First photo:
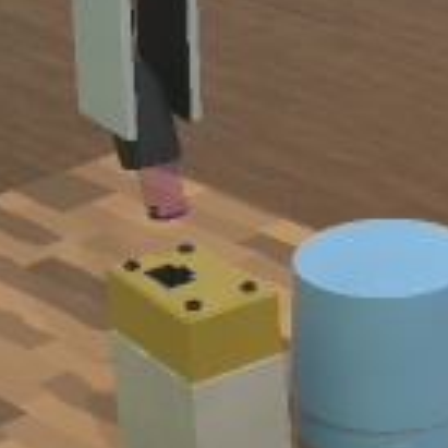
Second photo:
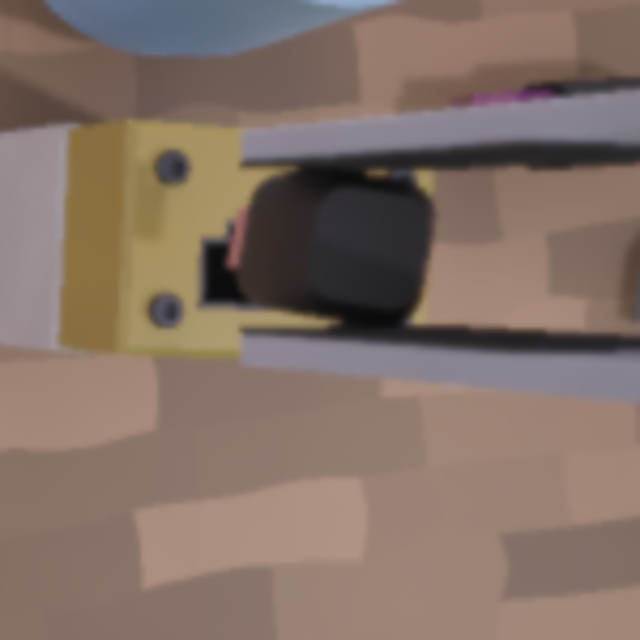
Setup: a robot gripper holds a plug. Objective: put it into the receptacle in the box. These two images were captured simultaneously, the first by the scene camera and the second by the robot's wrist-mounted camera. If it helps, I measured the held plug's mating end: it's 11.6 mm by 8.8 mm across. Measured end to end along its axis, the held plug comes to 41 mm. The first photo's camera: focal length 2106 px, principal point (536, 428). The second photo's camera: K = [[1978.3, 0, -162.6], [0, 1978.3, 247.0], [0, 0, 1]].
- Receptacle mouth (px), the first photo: (169, 276)
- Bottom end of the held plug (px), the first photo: (167, 217)
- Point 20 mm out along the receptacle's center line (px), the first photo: (163, 208)
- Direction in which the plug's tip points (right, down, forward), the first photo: [0.22, 0.94, 0.27]
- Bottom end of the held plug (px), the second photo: (283, 245)
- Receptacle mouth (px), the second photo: (249, 275)
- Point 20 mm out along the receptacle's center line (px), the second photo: (336, 277)
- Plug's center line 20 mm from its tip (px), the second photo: (320, 246)
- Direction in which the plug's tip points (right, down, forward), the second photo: [0.03, -0.01, 1.00]
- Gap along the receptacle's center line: 15.0 mm
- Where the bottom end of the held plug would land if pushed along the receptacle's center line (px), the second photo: (220, 245)
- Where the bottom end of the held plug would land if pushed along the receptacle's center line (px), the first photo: (172, 267)
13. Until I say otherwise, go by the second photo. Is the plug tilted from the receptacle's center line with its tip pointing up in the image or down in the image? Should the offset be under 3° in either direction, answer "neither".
neither
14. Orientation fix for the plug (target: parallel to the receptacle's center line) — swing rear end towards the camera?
No
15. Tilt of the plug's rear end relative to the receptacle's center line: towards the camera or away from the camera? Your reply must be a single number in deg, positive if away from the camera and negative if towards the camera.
-19
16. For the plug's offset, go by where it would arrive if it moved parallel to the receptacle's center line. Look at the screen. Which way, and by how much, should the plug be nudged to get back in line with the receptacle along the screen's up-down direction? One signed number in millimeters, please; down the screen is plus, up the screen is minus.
+3.5 mm
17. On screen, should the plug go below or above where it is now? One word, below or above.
below
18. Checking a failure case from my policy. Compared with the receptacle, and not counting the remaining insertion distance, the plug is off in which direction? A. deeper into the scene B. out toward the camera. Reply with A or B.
B
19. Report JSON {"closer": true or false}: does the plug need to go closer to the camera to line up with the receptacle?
{"closer": false}
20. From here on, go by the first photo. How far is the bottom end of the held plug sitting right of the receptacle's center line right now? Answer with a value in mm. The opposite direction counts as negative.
+1.0
